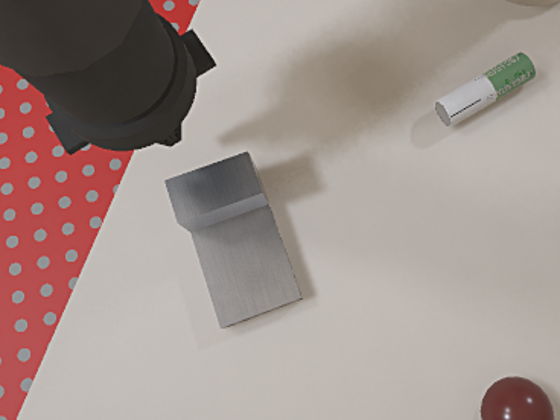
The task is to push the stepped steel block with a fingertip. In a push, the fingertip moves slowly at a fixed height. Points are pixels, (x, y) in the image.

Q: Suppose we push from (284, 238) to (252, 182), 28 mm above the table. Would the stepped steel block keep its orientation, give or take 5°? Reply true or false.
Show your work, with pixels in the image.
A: In the image, it goes mostly up.
The center of mass is at (230, 222). Projected to the push's height, it's at (227, 219).
The push's line passes right of the center of mass.
Pushing up, right of the center of mass, turns it counterclockwise.
Answer: false
